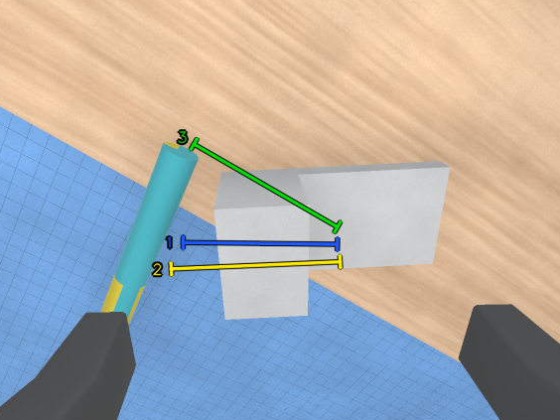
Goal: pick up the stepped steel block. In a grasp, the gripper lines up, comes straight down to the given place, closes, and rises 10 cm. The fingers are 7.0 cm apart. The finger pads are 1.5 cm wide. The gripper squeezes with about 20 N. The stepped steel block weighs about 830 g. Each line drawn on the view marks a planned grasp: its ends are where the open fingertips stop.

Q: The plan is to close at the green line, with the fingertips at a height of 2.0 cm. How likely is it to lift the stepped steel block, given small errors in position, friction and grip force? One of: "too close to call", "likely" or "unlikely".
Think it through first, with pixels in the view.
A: Open fingertips: (193, 144) and (337, 227)
Way in: clear.
The fingers overlap it by 2.4 cm from their tips.
They meet a corner or a slope.
That's too steep for friction to hold.
Answer: unlikely
